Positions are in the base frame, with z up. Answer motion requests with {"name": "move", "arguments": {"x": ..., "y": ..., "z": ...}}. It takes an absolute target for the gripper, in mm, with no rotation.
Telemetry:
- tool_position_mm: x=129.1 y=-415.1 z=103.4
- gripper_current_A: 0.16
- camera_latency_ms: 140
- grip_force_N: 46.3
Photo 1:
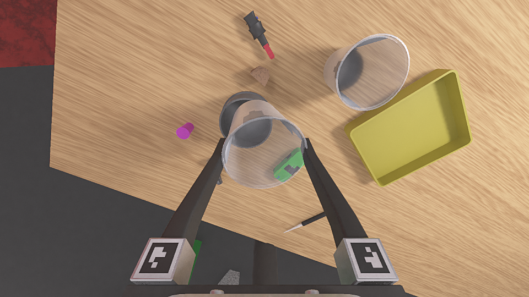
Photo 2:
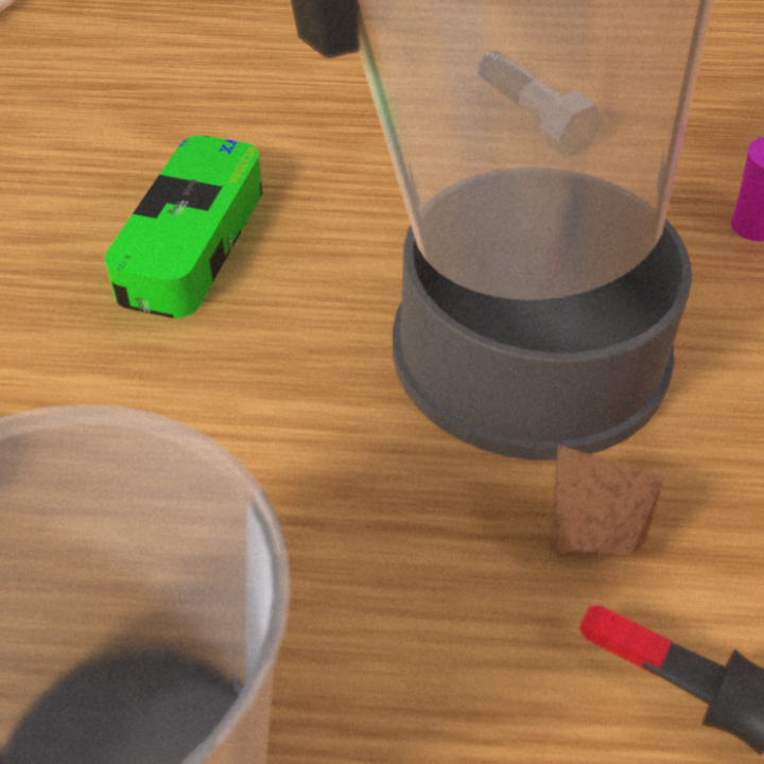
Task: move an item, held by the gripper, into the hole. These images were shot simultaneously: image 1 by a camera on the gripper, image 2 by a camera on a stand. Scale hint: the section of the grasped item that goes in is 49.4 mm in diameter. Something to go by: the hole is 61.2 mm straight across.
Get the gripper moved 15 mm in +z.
{"name": "move", "arguments": {"x": 129.1, "y": -415.1, "z": 118.4}}
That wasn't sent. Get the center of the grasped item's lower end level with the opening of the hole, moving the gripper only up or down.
{"name": "move", "arguments": {"x": 129.1, "y": -415.1, "z": 77.4}}
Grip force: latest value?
46.3 N
